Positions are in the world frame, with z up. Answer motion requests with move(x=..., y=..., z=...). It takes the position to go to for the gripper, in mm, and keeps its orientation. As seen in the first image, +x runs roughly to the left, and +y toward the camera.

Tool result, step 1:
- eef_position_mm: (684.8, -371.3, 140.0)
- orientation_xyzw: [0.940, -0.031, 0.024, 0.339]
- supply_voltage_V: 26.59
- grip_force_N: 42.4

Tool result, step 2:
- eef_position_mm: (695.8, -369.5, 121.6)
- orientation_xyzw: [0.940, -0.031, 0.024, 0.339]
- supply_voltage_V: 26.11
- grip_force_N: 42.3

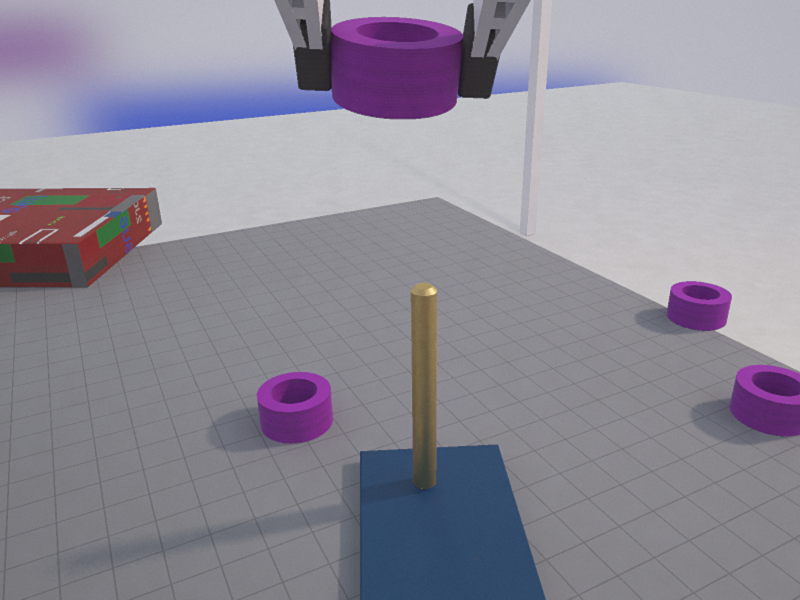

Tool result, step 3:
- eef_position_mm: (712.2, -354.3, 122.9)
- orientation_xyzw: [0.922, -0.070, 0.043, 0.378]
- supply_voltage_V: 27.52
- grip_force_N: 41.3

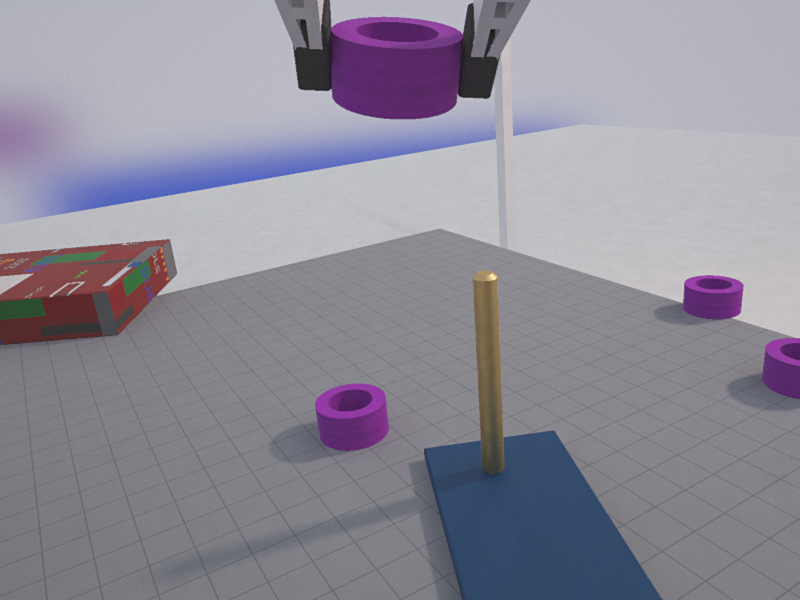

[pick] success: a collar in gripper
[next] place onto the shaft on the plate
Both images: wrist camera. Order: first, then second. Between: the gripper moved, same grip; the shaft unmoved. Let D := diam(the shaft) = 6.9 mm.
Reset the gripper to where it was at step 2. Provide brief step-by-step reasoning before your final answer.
Now at (712.2, -354.3, 122.9)
Move by (-16.4, -15.2, -1.3)
x: 712.2 - 16.4 = 695.8
y: -354.3 - 15.2 = -369.5
z: 122.9 - 1.3 = 121.6
Answer: move(x=695.8, y=-369.5, z=121.6)

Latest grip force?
41.3 N

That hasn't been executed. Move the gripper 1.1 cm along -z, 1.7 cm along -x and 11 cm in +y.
move(x=695.2, y=-244.3, z=111.9)
